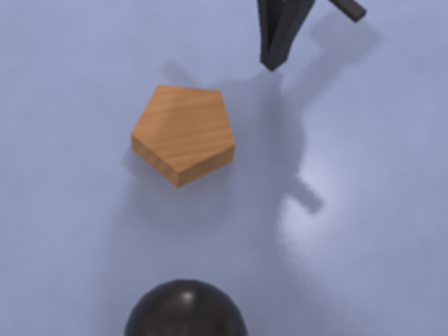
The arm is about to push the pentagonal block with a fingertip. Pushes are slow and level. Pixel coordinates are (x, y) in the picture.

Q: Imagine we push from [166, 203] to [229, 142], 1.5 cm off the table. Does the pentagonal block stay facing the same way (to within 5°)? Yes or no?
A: No
